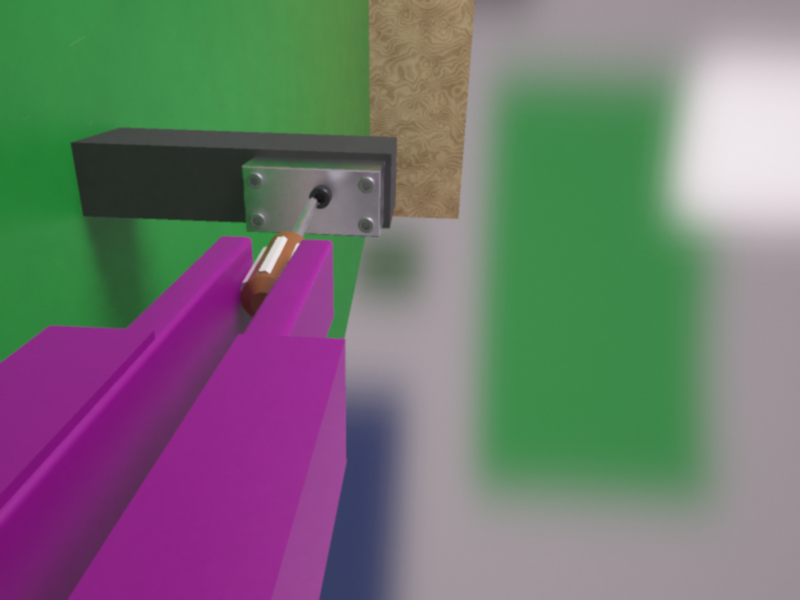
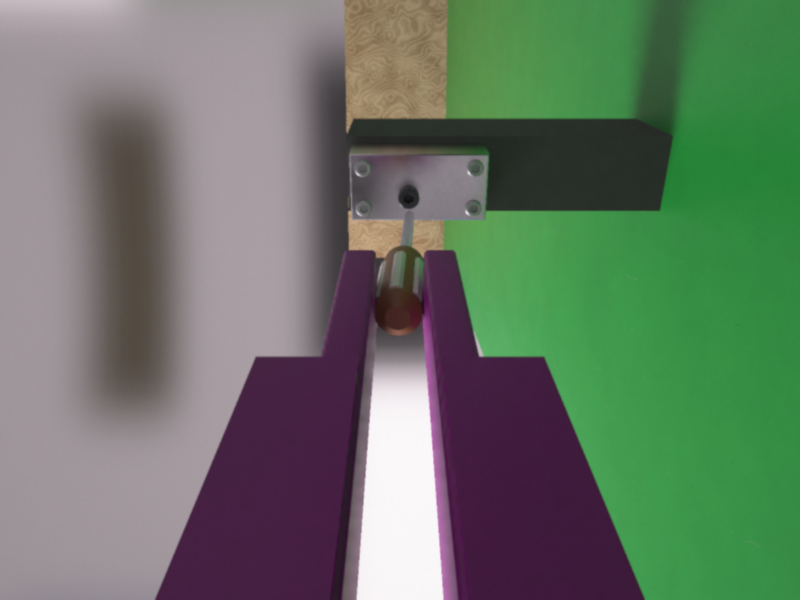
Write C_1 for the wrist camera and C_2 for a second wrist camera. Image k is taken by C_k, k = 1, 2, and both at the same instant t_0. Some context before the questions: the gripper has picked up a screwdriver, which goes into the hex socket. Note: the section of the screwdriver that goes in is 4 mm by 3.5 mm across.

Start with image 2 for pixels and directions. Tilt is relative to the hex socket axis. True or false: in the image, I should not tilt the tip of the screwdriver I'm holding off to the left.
False
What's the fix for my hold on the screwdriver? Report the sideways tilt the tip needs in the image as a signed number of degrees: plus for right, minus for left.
-3°
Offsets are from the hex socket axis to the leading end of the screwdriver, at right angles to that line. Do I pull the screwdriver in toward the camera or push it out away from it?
Pull it in toward the camera, 2.2 mm.
